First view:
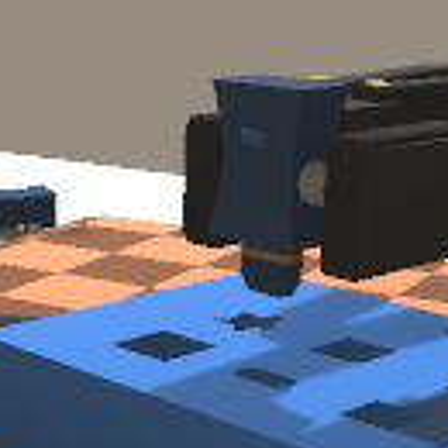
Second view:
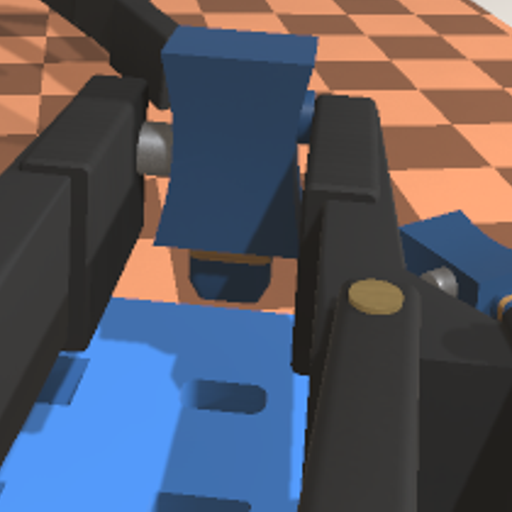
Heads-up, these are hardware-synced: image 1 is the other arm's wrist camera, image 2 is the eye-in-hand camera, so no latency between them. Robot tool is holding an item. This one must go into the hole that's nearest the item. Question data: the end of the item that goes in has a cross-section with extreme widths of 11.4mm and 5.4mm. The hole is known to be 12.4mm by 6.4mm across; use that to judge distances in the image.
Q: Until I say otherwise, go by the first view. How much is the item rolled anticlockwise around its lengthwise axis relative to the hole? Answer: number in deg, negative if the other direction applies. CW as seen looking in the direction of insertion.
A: 0
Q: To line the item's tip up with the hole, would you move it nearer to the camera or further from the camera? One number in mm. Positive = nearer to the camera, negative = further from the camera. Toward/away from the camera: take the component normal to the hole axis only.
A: 0.0
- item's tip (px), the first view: (270, 291)
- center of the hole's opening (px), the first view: (265, 377)
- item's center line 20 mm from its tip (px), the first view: (276, 178)
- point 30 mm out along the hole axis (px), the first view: (274, 212)
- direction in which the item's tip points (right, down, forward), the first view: [-0.01, 0.94, 0.34]
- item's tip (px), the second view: (229, 293)
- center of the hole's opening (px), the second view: (223, 396)
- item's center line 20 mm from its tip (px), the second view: (236, 158)
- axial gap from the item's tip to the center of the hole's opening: 16.0 mm
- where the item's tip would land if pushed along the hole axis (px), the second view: (223, 396)
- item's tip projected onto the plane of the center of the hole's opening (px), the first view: (265, 377)
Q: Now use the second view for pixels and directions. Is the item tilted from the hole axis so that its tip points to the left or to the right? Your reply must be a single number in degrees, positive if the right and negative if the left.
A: 0
